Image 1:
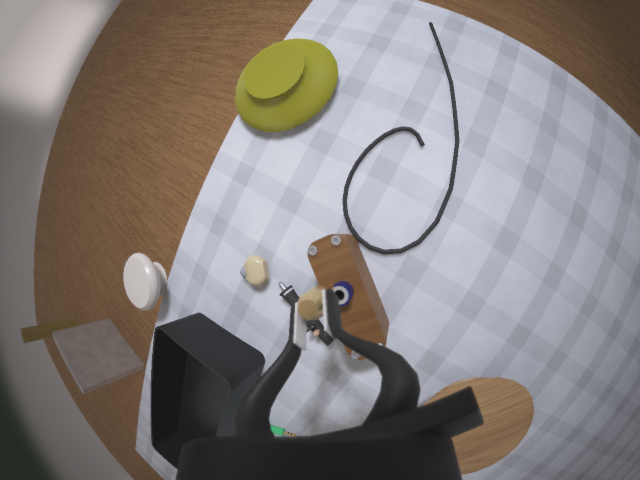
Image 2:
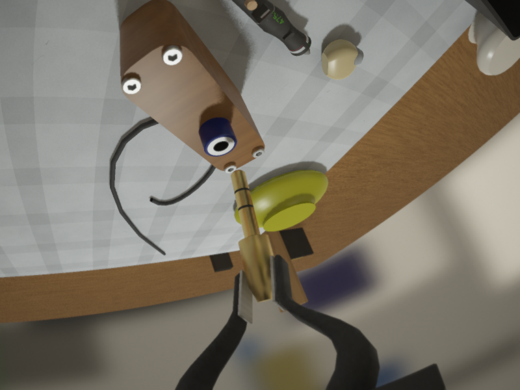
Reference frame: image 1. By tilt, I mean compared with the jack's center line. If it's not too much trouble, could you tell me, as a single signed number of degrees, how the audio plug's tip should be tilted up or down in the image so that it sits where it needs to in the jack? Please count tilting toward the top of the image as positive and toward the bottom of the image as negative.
+3°
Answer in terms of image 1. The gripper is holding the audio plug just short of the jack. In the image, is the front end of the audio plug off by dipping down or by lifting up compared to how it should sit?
down
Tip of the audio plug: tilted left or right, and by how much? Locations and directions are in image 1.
Left by 7°
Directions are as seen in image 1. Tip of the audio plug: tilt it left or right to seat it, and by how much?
Right by 7°
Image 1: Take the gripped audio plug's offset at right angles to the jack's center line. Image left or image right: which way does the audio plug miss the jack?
Image left
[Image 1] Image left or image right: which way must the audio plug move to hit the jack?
Image right
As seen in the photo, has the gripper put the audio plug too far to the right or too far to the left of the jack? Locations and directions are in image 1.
It has put it too far to the left.
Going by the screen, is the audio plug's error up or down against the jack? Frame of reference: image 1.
The error is up on the screen.
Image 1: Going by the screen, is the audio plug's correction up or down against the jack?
The correction is down on the screen.
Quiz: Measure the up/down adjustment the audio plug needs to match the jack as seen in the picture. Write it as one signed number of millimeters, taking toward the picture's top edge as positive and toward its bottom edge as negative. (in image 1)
-6.2 mm
